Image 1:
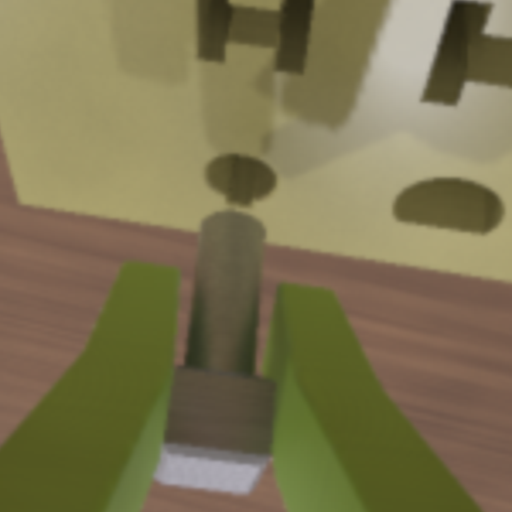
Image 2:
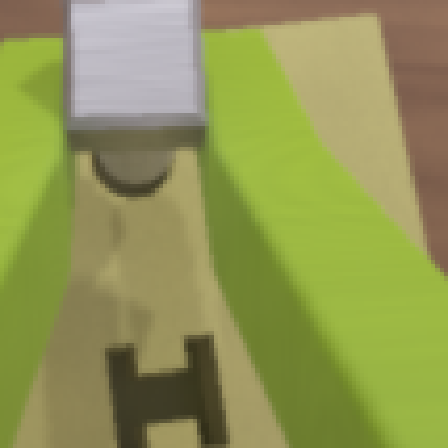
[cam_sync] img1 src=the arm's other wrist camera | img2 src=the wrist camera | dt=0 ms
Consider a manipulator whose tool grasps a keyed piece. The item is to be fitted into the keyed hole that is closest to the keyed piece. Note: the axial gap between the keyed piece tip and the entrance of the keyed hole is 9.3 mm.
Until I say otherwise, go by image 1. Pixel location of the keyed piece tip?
(232, 228)

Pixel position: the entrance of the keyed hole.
(241, 179)

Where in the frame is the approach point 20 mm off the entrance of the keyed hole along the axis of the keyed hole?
(217, 295)

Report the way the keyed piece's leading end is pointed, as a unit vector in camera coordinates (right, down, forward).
[0.09, -0.87, 0.48]

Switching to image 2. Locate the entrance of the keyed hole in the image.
(132, 157)

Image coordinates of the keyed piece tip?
(136, 146)

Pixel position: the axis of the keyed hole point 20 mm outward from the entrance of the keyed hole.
(145, 117)

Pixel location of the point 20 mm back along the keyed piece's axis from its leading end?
(134, 103)

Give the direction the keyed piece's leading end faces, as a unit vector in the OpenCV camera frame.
[0.03, 0.29, 0.96]

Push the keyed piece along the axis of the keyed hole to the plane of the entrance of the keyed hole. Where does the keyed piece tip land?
(130, 163)

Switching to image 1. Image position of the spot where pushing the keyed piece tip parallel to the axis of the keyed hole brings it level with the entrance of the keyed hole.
(243, 176)

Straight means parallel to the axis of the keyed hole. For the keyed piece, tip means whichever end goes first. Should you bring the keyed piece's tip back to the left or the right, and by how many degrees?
The right, 5°

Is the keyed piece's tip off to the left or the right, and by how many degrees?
The left, 5°

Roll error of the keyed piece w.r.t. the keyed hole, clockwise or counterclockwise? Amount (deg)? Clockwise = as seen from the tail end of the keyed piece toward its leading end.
6 degrees clockwise

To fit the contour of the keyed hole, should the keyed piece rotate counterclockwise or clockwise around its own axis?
counterclockwise

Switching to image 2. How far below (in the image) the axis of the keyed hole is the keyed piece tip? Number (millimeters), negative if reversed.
1

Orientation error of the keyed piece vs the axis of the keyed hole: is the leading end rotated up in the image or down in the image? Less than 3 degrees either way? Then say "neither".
neither
